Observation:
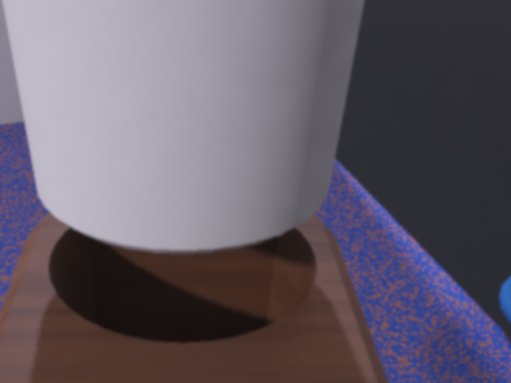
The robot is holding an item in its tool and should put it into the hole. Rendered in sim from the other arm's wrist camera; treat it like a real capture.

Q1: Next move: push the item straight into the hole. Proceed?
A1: Yes. It's lined up and straight, so slide it straight in.
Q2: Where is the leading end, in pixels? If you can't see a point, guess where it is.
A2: (182, 181)
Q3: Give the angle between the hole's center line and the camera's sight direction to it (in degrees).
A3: 57.4 deg
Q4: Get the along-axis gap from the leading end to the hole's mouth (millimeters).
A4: 11 mm
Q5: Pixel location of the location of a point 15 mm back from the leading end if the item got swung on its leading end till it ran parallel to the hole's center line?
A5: (183, 46)
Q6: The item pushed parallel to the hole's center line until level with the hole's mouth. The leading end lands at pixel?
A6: (182, 256)
